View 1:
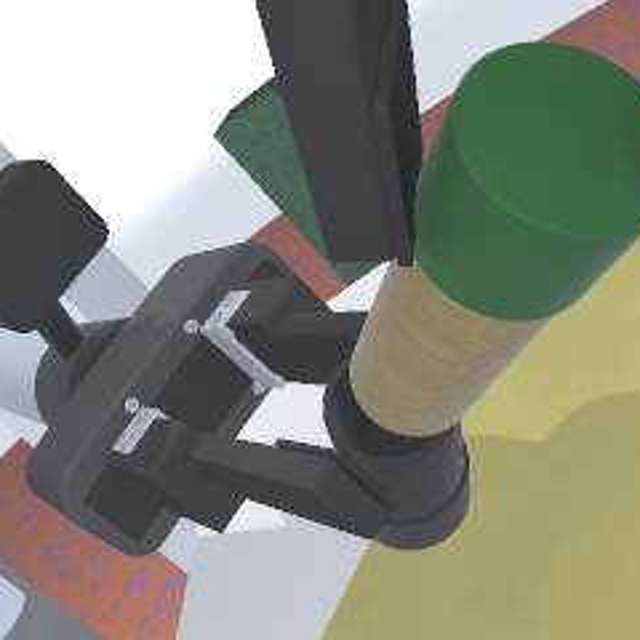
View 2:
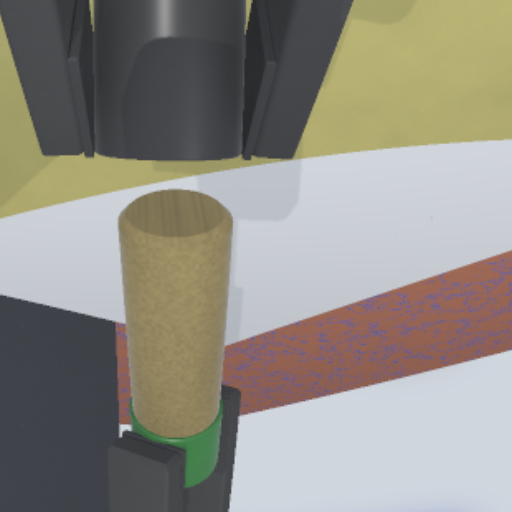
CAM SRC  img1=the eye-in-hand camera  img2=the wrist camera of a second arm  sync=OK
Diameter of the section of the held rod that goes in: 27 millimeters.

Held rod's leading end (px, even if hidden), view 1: [412, 377]
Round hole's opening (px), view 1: [390, 401]
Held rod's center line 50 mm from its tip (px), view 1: [474, 278]
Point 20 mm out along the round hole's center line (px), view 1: [381, 361]
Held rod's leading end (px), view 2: [175, 211]
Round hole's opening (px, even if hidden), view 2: [168, 152]
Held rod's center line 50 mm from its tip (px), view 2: [176, 364]
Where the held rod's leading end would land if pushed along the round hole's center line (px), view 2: [176, 149]
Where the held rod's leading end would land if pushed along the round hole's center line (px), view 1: [416, 406]
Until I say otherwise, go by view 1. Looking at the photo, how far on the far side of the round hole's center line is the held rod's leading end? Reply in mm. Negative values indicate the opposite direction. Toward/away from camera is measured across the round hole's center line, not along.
-2.4
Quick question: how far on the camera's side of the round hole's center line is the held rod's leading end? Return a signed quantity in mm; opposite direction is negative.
+2.4
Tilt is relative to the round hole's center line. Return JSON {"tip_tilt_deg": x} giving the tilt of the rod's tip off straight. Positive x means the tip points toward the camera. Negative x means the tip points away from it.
{"tip_tilt_deg": -10}
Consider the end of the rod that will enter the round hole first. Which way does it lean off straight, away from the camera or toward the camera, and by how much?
Away from the camera, 10°
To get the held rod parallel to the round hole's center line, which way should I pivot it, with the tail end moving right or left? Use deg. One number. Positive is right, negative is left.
-14
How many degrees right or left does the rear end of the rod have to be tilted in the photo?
14° left.
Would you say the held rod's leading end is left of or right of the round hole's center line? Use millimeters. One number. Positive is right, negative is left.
+5.6
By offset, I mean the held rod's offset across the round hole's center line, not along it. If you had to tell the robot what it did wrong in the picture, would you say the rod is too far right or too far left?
I'd say it's too far right.
